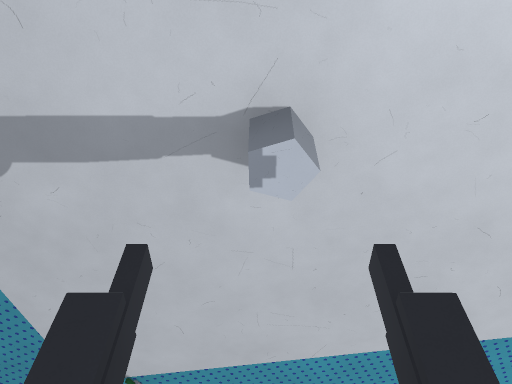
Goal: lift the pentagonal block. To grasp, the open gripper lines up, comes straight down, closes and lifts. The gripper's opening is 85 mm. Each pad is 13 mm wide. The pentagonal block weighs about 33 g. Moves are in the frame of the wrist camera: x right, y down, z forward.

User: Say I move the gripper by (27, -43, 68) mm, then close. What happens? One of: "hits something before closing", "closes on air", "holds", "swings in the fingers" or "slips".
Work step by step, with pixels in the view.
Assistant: Open fingertips: (230, 159) and (384, 159)
Their height above the table: 21 mm
Way in: clear.
The fingers overlap it by 16 mm from their tips.
Width at the pads: 36 mm
Once gripped, the pads press on it head-on.
Weight: about 33 g
Center of mass: (279, 153), 3 mm horizontally from the middle of where it's gripped
The pads can hold that.
Answer: holds

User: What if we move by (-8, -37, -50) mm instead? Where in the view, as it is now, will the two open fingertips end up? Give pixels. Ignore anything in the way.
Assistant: (72, 146) and (395, 145)

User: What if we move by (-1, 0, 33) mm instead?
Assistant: (166, 244) and (348, 244)
